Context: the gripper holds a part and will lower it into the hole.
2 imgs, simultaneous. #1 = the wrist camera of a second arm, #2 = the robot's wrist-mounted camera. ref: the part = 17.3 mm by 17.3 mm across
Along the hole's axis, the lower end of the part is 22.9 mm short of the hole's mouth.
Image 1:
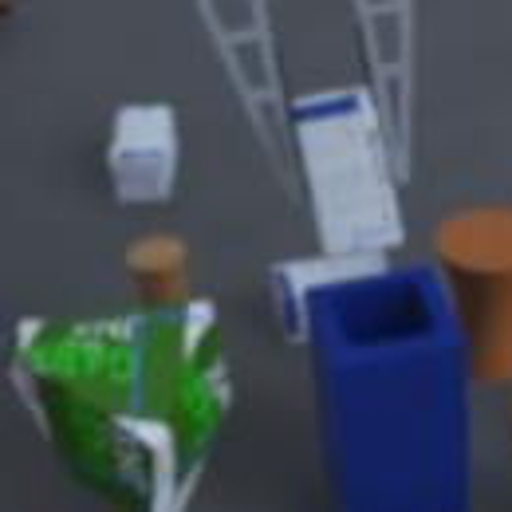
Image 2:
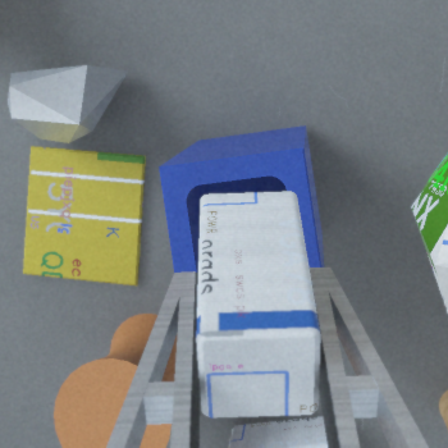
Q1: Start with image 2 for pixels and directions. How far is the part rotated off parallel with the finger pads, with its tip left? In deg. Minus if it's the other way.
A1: 0
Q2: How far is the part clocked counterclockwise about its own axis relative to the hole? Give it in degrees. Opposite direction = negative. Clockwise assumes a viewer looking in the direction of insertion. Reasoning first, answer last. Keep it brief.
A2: Across its tip, its midline runs from (207, 230) to (291, 227)
Matched to the hole, that would run from (207, 234) to (291, 222)
So it's rolled about 8° clockwise
So: -8
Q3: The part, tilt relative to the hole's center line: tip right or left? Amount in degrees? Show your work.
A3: Tip at (249, 228)
30 mm back along its center line: (258, 358)
If it were straight, that would be at (231, 274)
The difference has a component of 24.3 px right
At about 6.86 px/mm, that's 24.3 / 6.86 = 3.5 mm
Its rear end leans asin(3.5 / 30) = 7° that way, so its tip points left
So: Left, 7°
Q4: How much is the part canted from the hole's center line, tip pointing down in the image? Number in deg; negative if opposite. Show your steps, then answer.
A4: Tip at (249, 228)
30 mm back along its center line: (258, 358)
If it were straight, that would be at (231, 274)
The difference has a component of 90.5 px down in the image
At about 6.87 px/mm, that's 90.5 / 6.87 = 13.2 mm
Its rear end leans asin(13.2 / 30) = 26° that way, so its tip points up in the image
So: -26
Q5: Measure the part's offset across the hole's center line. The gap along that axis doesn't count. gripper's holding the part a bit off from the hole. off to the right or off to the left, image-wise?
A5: to the right
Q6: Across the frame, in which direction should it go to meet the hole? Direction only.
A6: left
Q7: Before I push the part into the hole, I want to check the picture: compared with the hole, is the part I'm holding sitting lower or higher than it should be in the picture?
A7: higher
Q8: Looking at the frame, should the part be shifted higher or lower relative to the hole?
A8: Lower
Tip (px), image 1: (362, 247)
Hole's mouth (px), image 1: (382, 312)
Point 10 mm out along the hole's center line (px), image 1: (380, 278)
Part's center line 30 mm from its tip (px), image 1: (333, 110)
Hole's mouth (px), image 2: (241, 231)
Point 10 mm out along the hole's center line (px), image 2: (236, 242)
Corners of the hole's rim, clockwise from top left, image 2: (184, 186), (284, 173), (299, 276), (198, 287)
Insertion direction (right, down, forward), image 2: [0.13, 0.00, 0.99]
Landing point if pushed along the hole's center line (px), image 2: (258, 205)
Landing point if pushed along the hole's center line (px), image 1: (369, 328)
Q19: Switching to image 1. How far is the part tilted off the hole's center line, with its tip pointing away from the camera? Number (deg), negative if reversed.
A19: -26
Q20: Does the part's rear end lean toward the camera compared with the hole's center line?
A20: No
